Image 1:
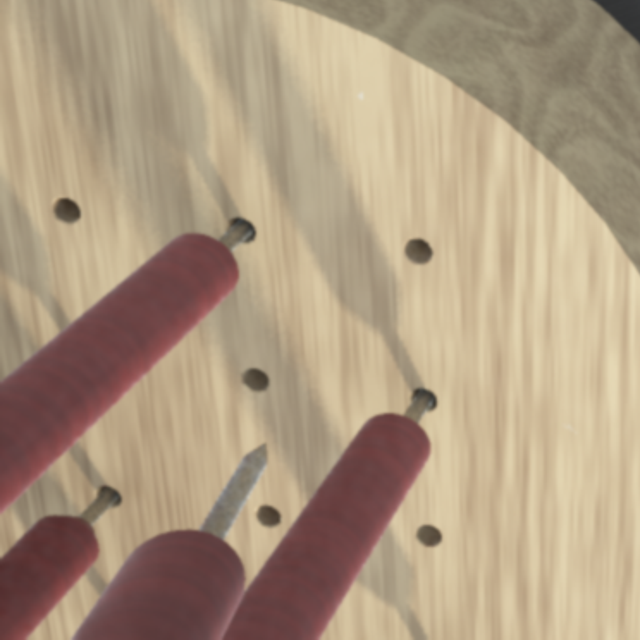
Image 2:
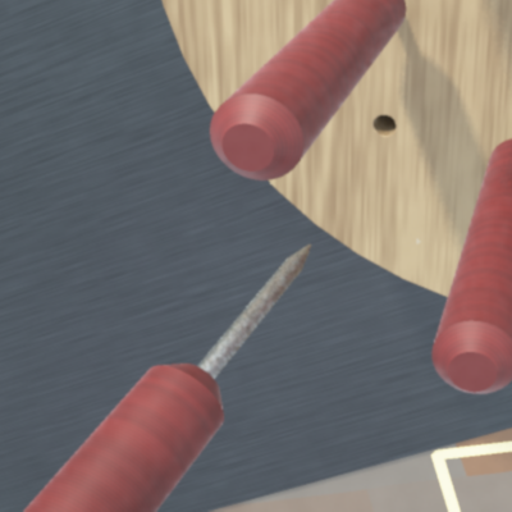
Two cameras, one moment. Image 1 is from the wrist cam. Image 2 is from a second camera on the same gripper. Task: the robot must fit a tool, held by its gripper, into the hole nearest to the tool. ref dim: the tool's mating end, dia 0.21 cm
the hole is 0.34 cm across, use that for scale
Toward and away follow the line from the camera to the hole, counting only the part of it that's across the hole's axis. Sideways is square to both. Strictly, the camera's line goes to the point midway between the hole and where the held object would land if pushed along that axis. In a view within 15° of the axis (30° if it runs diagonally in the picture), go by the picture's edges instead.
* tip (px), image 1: [265, 444]
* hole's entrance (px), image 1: [417, 251]
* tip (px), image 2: [310, 245]
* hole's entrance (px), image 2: [384, 125]
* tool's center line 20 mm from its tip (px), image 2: [192, 388]
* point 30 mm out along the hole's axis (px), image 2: [320, 234]
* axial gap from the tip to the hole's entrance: 0.0328 m
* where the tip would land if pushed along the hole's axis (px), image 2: [383, 123]
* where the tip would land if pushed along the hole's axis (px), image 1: [419, 253]
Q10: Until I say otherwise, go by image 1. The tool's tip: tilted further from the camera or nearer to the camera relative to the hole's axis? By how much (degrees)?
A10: 19.5° further
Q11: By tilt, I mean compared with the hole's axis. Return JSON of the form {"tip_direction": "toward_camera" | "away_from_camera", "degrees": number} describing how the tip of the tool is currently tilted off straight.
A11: {"tip_direction": "away_from_camera", "degrees": 19.5}
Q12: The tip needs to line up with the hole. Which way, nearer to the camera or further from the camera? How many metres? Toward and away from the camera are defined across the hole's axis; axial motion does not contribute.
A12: 0.0001 m nearer
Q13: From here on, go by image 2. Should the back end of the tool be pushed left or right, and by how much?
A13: Right, 7.4°
